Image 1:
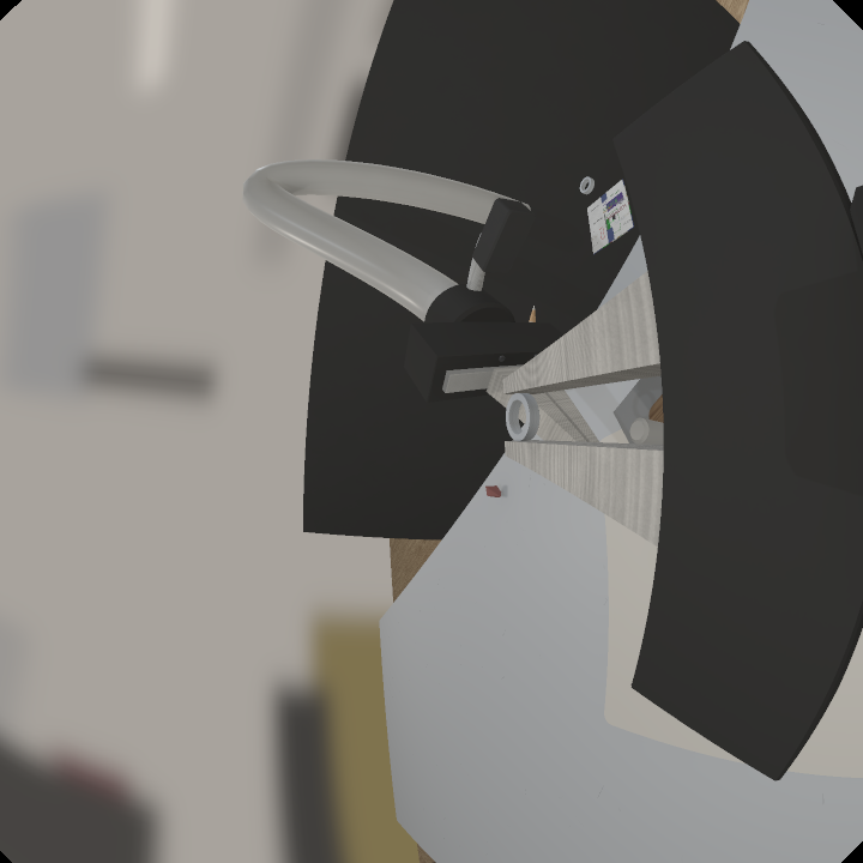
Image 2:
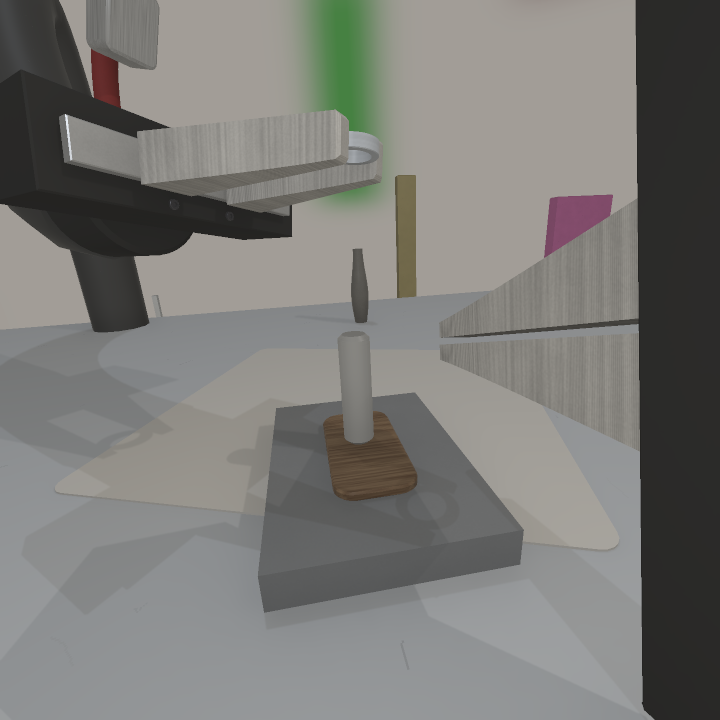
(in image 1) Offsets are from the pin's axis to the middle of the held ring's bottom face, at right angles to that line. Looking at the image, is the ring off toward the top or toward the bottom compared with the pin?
It's off toward the bottom of the image.
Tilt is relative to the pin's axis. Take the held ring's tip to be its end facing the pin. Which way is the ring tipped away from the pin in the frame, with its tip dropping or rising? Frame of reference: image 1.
rising
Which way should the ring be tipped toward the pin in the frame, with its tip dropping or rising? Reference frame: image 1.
dropping
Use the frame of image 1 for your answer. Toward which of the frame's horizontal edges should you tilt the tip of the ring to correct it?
Toward the bottom edge
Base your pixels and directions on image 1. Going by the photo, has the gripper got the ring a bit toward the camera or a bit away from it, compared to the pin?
A bit away from the camera, 2.3 mm.
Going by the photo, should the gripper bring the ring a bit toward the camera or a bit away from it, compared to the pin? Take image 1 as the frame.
A bit toward the camera, 2.3 mm.
